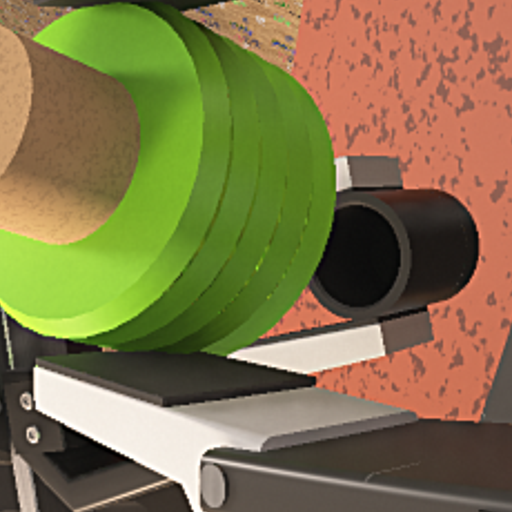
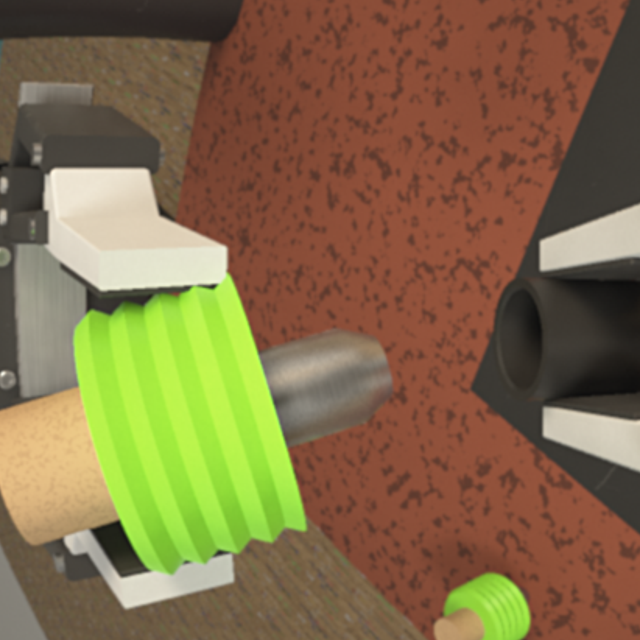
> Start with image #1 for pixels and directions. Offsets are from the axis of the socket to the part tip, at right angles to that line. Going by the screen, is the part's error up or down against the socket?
The error is up on the screen.

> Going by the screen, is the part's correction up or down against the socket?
The correction is down on the screen.

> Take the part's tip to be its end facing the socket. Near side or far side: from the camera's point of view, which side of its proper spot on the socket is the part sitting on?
Near side

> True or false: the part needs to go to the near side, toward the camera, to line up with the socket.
False

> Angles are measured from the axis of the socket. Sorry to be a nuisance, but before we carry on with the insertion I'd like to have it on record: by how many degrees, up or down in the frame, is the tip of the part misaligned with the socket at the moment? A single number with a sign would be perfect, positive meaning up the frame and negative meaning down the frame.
-15.1°
